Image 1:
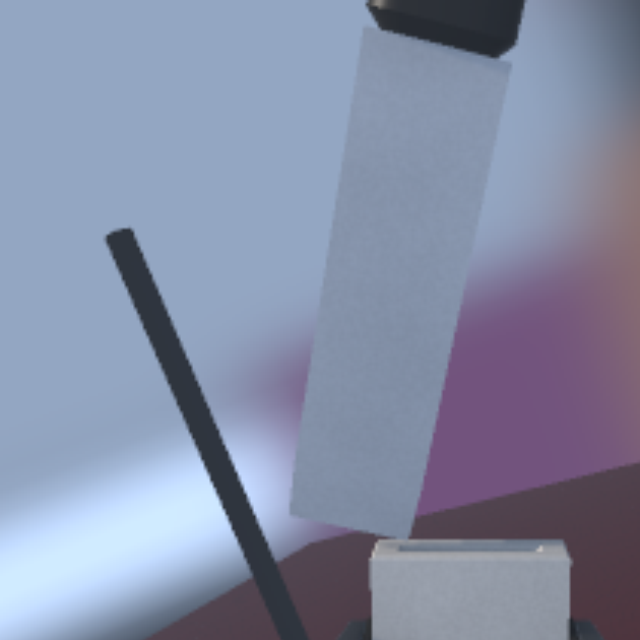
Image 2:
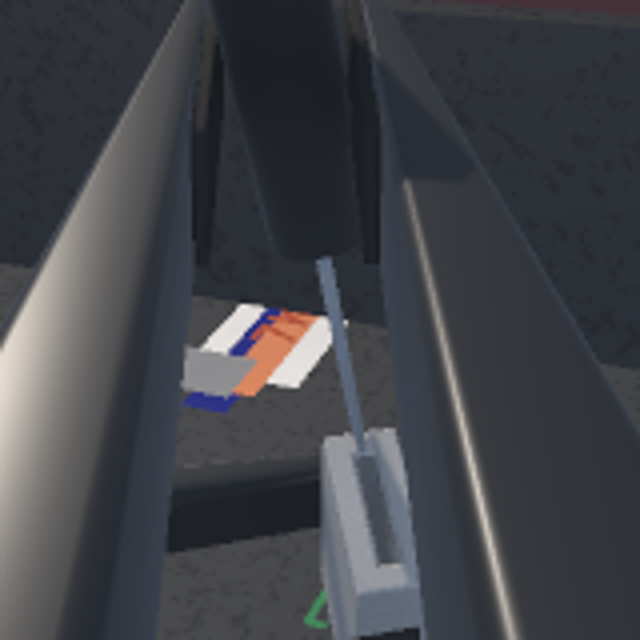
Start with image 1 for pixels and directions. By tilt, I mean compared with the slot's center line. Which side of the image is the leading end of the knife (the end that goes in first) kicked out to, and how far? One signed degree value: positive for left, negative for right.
12°

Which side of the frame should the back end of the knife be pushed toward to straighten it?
Left

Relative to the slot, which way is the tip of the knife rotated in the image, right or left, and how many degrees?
Left, 12 degrees

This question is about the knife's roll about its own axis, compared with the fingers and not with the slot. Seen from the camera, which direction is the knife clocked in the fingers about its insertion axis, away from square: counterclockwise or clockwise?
counterclockwise

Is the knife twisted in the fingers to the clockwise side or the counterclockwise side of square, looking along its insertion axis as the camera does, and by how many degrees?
the counterclockwise side, 9 degrees

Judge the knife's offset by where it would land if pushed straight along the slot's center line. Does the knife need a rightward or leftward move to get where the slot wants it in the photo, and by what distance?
Rightward, 17.7 mm

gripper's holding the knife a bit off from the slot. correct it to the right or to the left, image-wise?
to the right

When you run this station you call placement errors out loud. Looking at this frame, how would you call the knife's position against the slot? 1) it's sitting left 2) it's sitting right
1

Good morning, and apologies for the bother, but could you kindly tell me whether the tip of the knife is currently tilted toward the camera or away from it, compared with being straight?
Away

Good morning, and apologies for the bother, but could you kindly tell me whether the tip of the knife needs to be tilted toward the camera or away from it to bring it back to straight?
Toward

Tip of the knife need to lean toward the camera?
Yes
